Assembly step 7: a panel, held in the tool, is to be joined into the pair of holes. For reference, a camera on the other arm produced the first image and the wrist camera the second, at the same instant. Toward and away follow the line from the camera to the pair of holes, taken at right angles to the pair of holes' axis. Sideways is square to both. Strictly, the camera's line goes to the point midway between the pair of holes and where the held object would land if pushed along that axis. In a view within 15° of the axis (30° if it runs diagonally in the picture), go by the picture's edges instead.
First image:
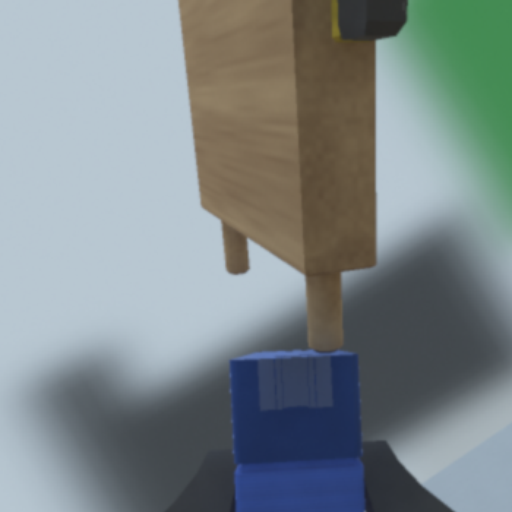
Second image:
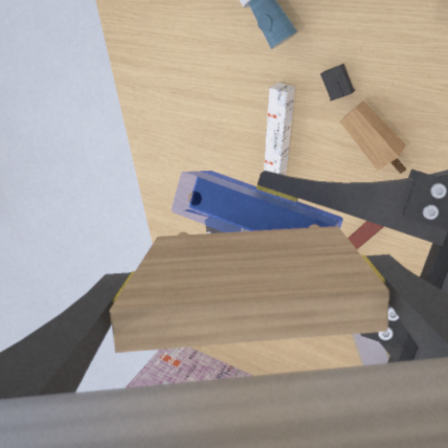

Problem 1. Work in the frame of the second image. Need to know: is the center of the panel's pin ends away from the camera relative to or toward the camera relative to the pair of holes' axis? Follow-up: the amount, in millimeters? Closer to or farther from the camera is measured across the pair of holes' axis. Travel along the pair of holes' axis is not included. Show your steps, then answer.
The second image: leading end at (249, 234), pair of holes at (248, 218)
The first image: leading end at (273, 303), pair of holes at (294, 353)
Let g be the gap along the axis, d the offset away from the second image's camera, and s the offset downward in the second image
s ≈ 4.9 mm
In the second image it looks 1.5 mm out along the axis: 0.36 g + 0.93 d - 0.04 s = 1.5
In the first image it looks 7.9 mm out along the axis: 1.0 g + 0.01 d - 0.01 s = 7.9
Solving: g = 8.0 mm, d = -1.3 mm
=> 1.3 mm toward
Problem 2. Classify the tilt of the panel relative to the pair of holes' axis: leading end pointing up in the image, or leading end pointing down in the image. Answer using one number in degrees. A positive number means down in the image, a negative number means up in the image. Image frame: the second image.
-15
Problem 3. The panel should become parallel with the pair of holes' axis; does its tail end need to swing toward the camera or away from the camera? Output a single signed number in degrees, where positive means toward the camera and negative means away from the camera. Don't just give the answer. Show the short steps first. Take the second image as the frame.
Leading end at (249, 234)
50 mm back along its center line: (253, 302)
If it were straight, that would be at (170, 272)
The difference has a component of 56.6 px toward the camera
At about 4.24 px/mm, that's 56.6 / 4.24 = 13.3 mm
Its tail end leans asin(13.3 / 50) = 15° that way, so its leading end points away from the camera
=> -15
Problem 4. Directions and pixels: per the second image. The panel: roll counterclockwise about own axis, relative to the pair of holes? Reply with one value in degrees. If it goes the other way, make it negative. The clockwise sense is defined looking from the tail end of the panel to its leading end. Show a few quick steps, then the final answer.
Across its leading end, its midline runs from (176, 238) to (320, 230)
Matched to the pair of holes, that would run from (178, 215) to (316, 252)
So it's rolled about 19° counterclockwise
=> 19
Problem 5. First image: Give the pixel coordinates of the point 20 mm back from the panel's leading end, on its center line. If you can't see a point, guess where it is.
(264, 172)
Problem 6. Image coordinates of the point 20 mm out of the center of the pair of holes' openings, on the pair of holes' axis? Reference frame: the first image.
(288, 231)
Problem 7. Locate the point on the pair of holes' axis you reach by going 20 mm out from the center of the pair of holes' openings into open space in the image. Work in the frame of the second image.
(226, 227)
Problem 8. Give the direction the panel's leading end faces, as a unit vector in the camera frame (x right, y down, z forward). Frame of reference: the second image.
[-0.10, -0.21, 0.97]
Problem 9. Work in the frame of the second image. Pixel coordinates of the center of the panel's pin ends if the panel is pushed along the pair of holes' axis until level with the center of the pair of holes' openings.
(257, 230)
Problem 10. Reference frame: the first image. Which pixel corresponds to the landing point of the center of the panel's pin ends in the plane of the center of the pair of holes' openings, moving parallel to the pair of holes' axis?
(276, 354)
